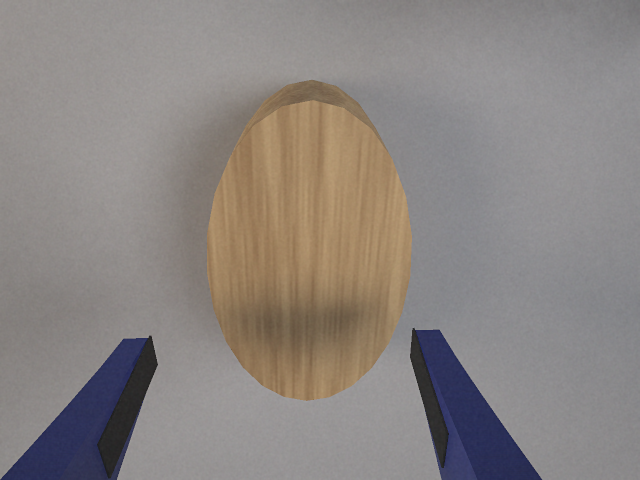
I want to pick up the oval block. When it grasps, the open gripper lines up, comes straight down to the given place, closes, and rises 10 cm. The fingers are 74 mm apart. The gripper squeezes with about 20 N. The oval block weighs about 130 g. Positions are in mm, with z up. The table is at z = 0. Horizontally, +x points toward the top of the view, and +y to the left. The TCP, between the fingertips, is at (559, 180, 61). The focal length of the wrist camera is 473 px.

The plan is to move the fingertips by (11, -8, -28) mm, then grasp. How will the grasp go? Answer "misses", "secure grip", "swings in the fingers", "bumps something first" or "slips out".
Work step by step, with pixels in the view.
Open fingertips: (198, 268) and (421, 262)
Their height above the table: 33 mm
Way in: clear.
The fingers overlap it by 6 mm from their tips.
Width at the pads: 64 mm
Once gripped, the pads press on it head-on.
Weight: about 130 g
Center of mass: (309, 247), 0 mm horizontally from the middle of where it's gripped
The pads can hold that.
Answer: secure grip
